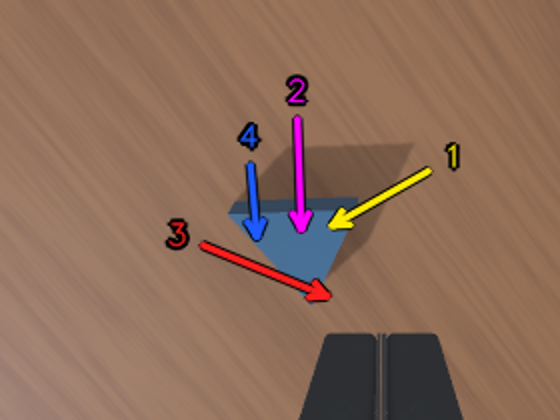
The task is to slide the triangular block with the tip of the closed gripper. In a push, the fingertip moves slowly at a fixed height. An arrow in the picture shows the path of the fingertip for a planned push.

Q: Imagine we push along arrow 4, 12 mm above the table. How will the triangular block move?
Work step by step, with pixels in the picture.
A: The push goes from (250, 165) to (256, 237).
In the picture, it goes mostly down.
The center of mass is at (301, 236). Projected to the push's height, it's at (300, 240).
The push's line passes left of the center of mass.
Pushing down, left of the center of mass, turns it counterclockwise.
Answer: It slides, and turns counterclockwise by about 35° (seen from above).
